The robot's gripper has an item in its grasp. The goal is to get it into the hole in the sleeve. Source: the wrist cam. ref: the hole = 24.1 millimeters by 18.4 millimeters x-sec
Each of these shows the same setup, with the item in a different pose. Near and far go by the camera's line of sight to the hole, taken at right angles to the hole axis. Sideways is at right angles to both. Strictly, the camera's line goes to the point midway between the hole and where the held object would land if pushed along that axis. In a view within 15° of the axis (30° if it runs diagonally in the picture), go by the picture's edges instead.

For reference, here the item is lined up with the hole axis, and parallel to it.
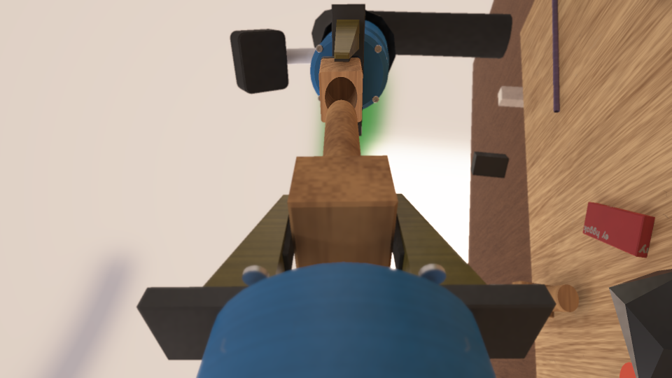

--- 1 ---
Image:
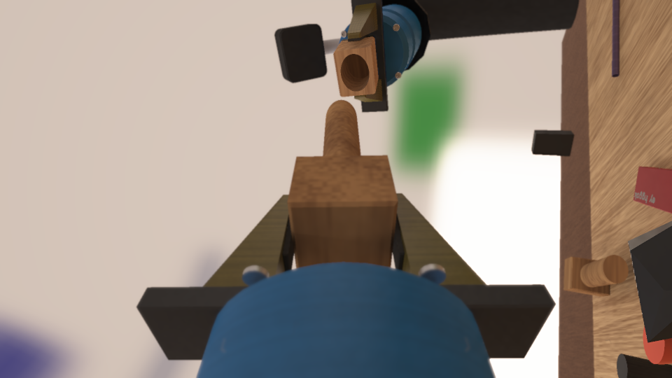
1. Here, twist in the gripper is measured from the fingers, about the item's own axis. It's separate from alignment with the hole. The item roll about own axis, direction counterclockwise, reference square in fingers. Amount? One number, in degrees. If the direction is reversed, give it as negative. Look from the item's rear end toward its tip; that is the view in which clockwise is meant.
0
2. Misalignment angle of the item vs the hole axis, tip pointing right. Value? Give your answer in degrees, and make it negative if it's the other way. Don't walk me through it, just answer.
-9
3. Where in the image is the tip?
(341, 120)
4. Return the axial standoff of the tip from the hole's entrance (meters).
0.0648

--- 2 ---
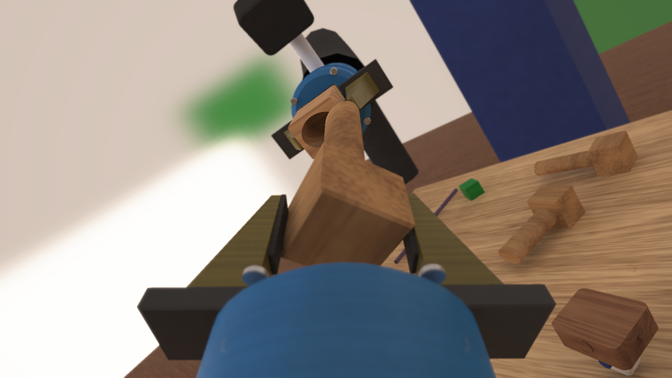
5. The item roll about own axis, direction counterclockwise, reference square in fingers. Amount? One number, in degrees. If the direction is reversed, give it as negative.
-28
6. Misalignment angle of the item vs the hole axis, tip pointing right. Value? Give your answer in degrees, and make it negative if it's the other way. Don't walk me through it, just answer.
-5
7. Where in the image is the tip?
(342, 120)
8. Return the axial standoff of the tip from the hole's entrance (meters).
0.0122

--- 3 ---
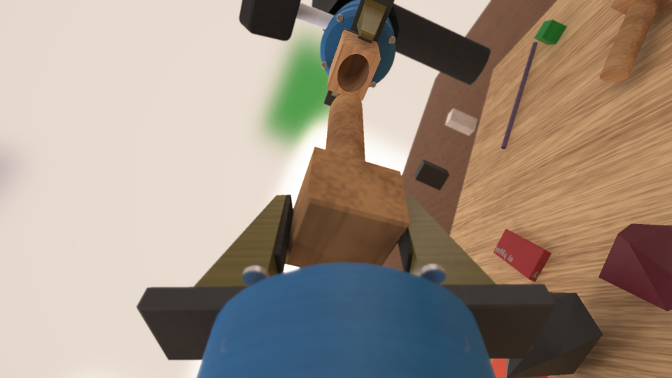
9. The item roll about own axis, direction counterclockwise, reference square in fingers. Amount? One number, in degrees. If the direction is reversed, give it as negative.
-19
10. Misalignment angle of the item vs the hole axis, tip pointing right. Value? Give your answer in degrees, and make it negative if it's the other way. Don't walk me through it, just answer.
0
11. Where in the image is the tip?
(345, 112)
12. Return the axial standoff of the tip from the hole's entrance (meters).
0.0503

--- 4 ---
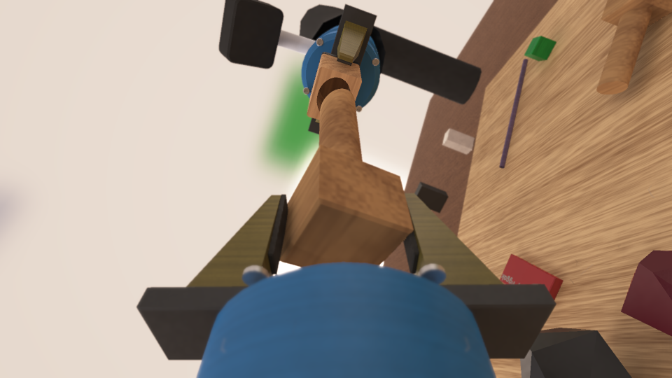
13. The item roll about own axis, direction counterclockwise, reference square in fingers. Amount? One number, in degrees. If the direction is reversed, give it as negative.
-28
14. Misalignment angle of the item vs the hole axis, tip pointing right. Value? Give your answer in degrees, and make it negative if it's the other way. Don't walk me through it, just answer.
-2
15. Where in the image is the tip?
(337, 108)
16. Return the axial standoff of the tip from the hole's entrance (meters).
0.0281

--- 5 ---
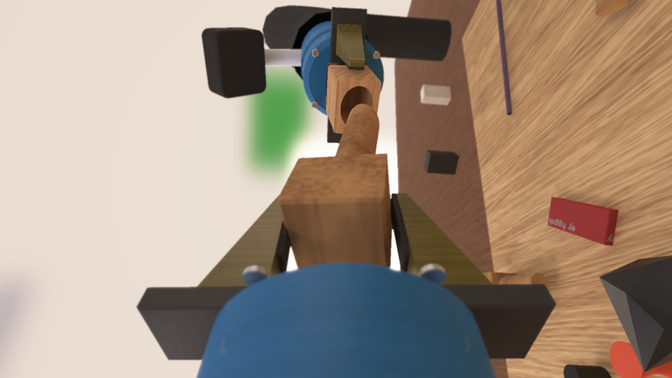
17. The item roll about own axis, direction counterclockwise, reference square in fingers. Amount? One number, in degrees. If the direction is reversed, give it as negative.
7
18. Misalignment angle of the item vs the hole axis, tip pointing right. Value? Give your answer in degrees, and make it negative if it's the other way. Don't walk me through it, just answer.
16
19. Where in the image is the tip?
(363, 124)
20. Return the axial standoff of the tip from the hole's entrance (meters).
0.0198
